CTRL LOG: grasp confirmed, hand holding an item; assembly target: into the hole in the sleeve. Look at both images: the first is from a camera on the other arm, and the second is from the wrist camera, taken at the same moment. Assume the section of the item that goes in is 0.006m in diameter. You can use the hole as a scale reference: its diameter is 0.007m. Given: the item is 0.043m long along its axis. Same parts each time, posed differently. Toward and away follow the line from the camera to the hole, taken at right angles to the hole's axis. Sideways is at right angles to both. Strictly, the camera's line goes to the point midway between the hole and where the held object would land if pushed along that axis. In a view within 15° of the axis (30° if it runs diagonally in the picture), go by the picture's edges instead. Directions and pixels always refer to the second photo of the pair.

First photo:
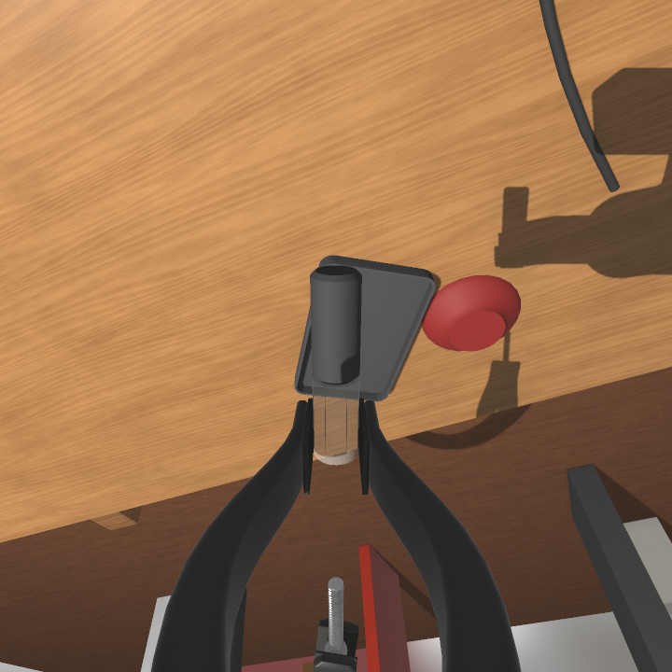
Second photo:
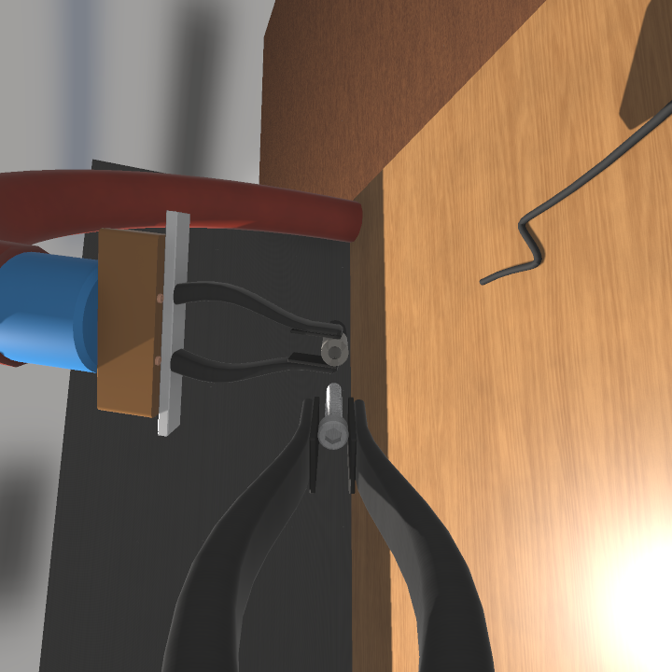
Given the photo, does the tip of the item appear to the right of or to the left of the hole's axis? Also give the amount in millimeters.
0.0 mm

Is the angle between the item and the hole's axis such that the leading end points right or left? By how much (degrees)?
0 degrees

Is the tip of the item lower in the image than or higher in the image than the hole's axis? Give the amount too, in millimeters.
0.0 mm

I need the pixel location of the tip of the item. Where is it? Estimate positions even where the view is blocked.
(334, 389)

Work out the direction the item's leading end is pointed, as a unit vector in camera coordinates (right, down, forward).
[0.00, -0.21, 0.98]

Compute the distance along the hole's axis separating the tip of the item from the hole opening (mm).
59.8 mm

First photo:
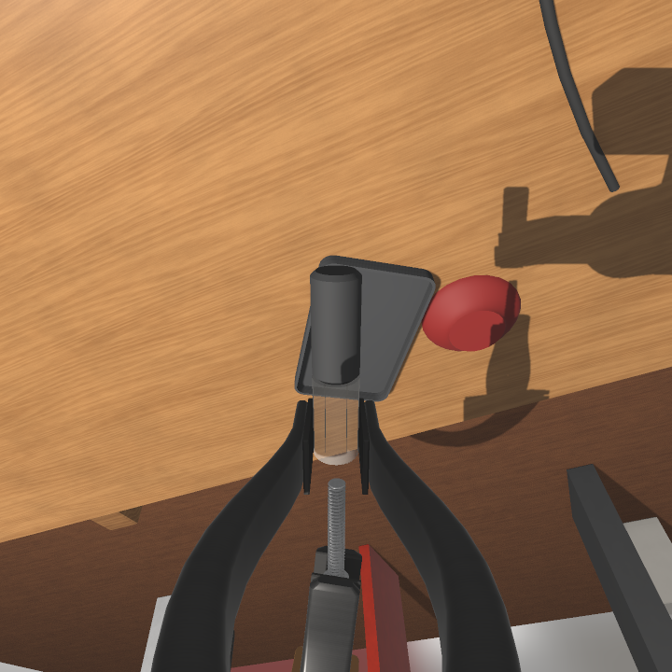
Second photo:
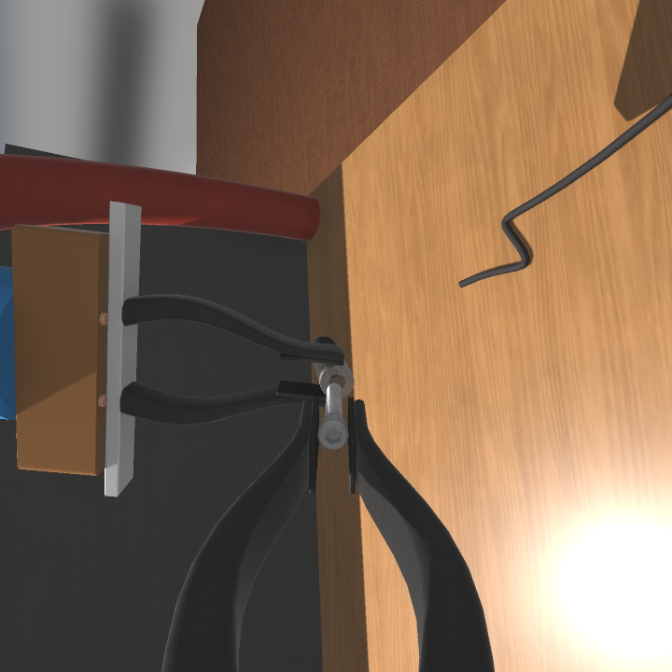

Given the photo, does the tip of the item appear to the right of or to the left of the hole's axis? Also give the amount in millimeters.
Left, 2.3 mm

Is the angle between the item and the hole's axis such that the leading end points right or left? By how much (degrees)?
Right, 7 degrees

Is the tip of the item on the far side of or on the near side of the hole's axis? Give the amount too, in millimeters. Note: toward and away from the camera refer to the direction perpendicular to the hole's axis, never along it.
Near side, 1.5 mm

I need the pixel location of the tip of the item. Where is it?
(334, 389)

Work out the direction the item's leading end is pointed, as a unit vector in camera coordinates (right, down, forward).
[0.00, -0.21, 0.98]

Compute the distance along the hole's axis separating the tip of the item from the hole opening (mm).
10.6 mm

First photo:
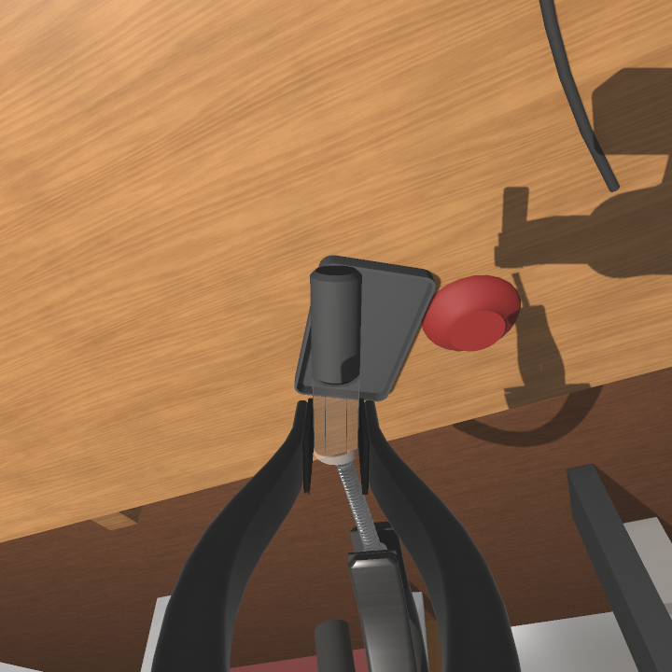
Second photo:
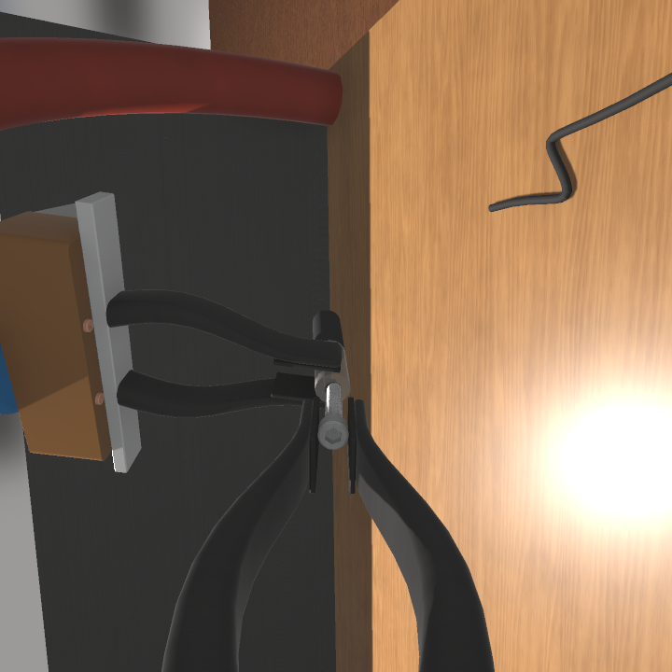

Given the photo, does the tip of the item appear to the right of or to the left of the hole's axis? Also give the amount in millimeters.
Right, 0.4 mm

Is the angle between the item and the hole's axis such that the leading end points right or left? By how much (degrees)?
Right, 2 degrees

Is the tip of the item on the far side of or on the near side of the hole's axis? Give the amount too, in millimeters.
Near side, 2.7 mm

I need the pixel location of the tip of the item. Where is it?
(334, 389)

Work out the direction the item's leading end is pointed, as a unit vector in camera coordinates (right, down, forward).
[0.00, -0.21, 0.98]

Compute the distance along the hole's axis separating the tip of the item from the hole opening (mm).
4.2 mm

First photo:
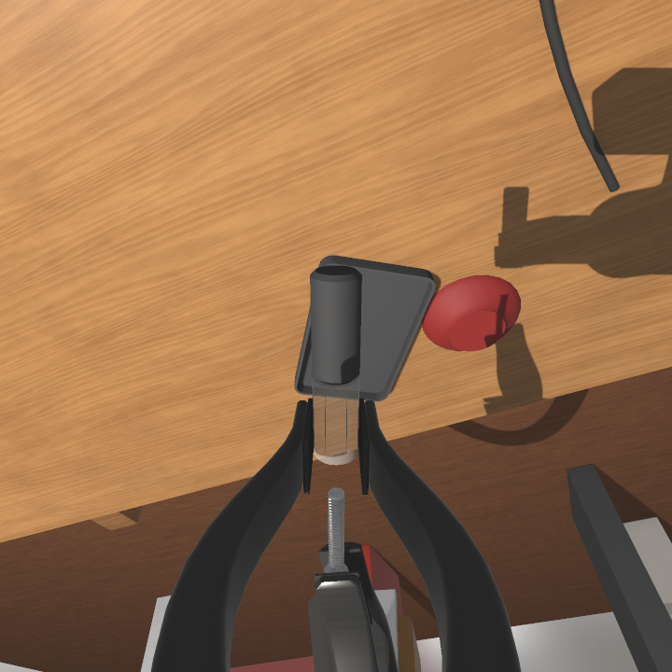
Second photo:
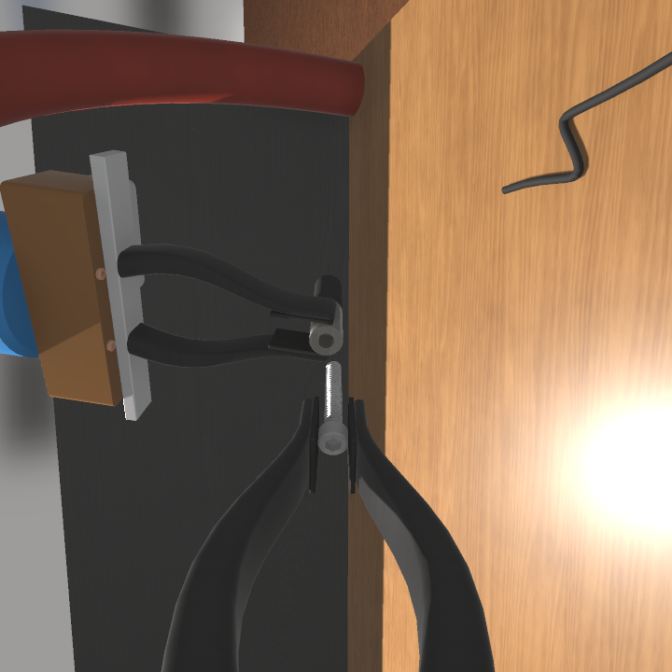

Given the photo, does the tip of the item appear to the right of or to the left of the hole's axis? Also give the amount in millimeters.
Right, 3.3 mm

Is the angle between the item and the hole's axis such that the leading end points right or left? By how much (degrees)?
0 degrees

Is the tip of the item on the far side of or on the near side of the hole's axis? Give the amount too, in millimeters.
Far side, 0.2 mm

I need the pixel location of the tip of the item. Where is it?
(333, 367)

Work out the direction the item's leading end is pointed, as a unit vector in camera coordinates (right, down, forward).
[0.00, -0.48, 0.87]

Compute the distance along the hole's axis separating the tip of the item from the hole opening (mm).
20.0 mm

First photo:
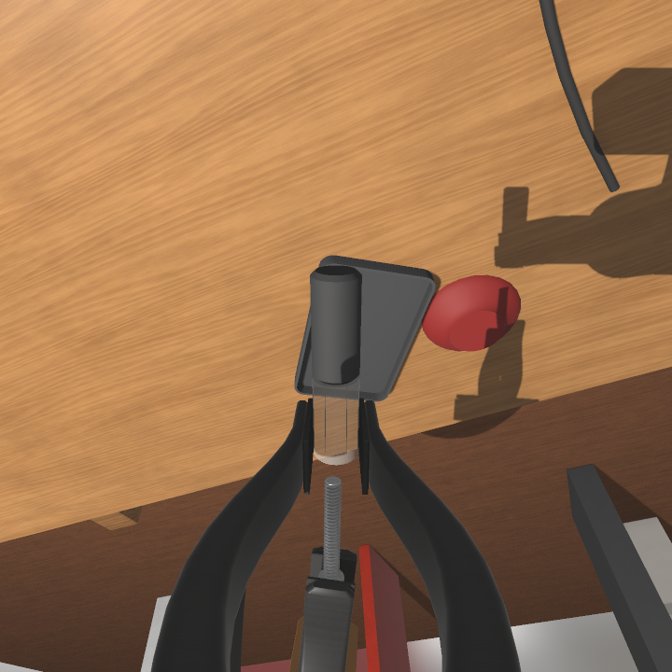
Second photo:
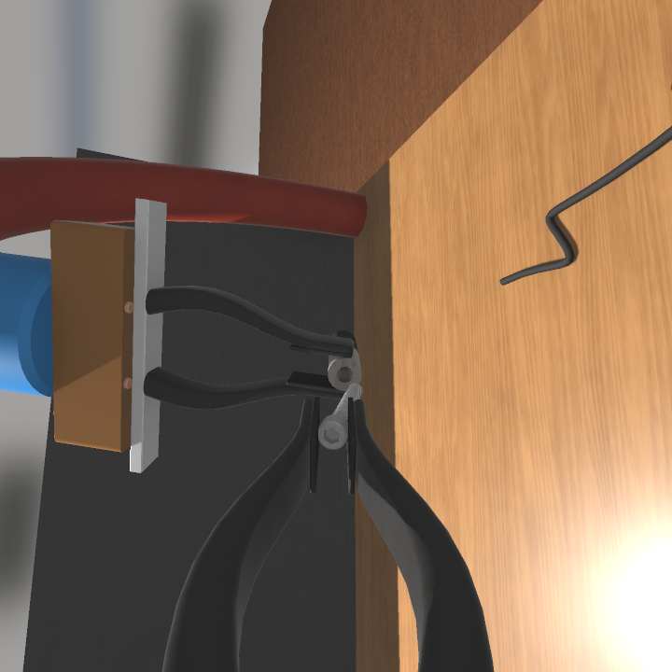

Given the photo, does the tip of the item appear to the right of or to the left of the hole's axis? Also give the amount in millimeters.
Right, 3.7 mm

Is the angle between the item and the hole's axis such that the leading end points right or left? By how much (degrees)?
Right, 12 degrees

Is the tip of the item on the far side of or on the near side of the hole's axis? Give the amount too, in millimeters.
Far side, 1.8 mm

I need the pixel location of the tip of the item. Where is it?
(355, 390)

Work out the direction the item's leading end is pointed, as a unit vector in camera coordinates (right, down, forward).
[0.21, -0.21, 0.96]

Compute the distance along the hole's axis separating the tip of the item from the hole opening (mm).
15.2 mm

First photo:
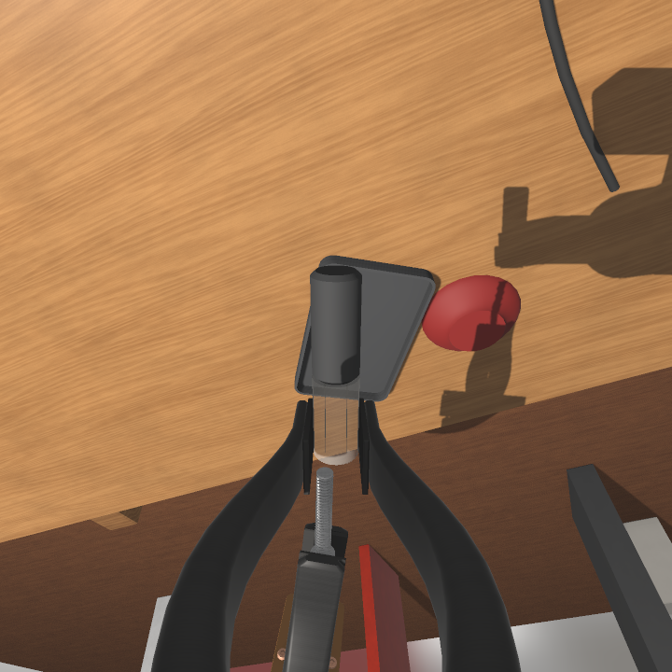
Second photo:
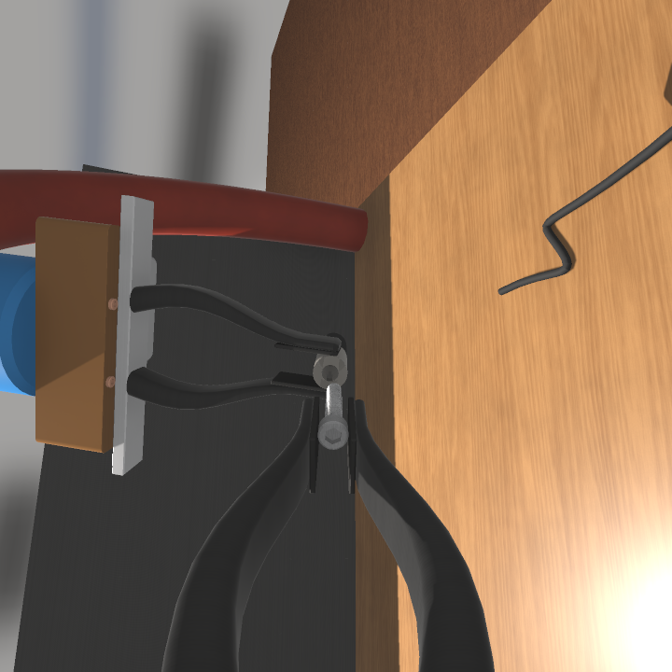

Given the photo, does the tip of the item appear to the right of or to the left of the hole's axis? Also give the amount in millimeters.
Right, 2.2 mm

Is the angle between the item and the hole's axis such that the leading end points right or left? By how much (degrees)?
Left, 1 degree

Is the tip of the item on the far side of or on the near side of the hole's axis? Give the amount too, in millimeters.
Far side, 3.8 mm

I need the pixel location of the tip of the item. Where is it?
(334, 389)

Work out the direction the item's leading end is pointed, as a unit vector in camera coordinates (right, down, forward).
[0.00, -0.21, 0.98]

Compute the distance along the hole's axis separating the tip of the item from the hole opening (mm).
10.4 mm
